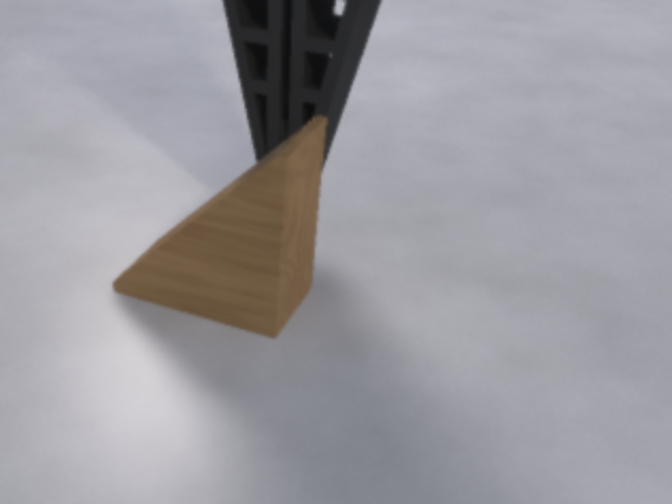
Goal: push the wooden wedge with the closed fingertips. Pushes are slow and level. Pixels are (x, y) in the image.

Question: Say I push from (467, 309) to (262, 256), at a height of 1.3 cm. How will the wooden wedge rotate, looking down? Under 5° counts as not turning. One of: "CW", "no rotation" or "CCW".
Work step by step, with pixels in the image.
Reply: In the image, it goes mostly left.
The center of mass is at (237, 241). Projected to the push's height, it's at (237, 250).
The push's line passes through the center of mass.
Pushing left, through the center of mass, slides it with almost no turn.
Answer: no rotation
